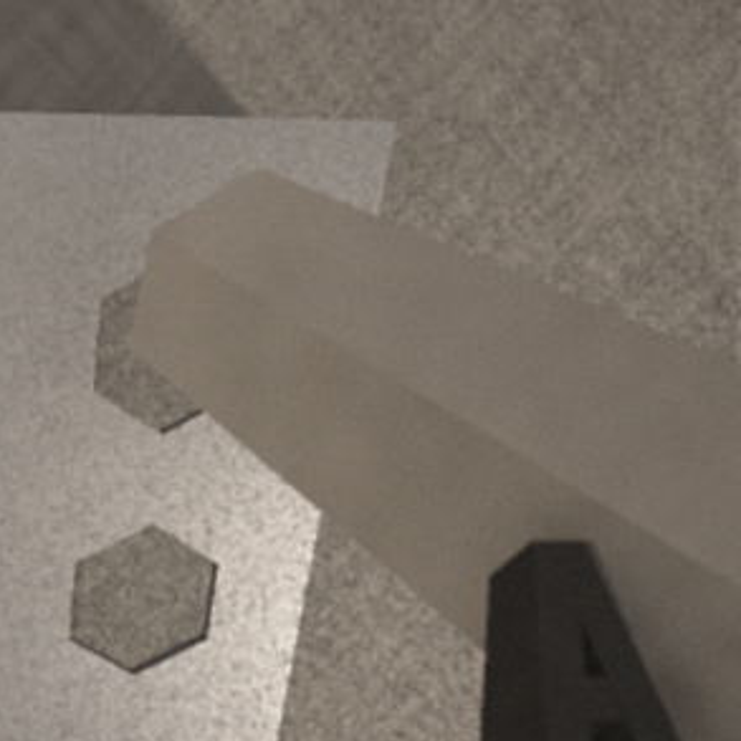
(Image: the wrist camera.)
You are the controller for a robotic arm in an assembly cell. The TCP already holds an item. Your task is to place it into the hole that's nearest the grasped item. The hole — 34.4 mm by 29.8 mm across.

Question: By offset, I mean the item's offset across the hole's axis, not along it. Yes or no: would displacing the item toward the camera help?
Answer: No
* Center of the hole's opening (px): [172, 347]
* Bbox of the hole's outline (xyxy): [93, 257, 253, 429]
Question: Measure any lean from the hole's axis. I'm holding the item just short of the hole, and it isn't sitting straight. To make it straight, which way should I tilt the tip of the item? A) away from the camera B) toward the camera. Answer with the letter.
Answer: A
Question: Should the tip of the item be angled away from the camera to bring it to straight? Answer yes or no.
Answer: yes
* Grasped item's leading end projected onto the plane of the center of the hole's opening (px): [153, 275]
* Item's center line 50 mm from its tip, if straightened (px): [403, 321]
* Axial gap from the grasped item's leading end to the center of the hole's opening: 40.8 mm
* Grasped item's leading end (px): [225, 288]
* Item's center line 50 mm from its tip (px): [476, 445]
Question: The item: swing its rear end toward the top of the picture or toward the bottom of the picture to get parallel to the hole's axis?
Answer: Up
